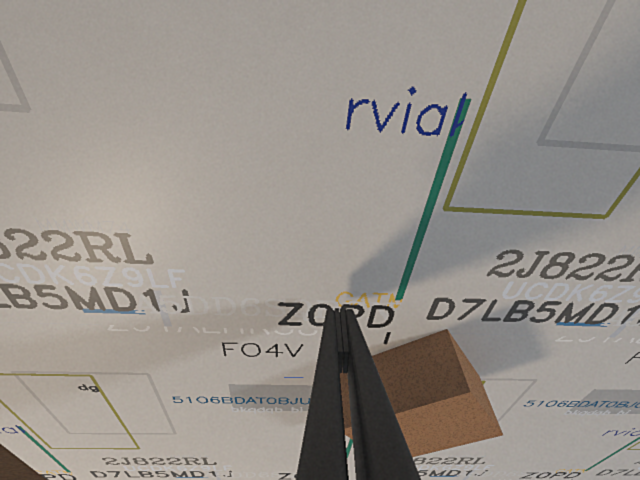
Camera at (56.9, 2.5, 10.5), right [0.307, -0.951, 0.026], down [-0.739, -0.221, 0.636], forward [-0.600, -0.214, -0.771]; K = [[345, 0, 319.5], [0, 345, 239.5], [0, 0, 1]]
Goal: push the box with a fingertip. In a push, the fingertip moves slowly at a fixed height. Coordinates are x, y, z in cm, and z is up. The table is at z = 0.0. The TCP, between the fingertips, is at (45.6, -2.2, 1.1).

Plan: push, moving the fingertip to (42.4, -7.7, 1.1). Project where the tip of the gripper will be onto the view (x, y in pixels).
(415, 372)

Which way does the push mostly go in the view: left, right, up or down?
right

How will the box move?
It slides, and turns clockwise by about 15° (seen from above).

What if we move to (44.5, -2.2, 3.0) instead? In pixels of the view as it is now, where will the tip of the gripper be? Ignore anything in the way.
(333, 372)
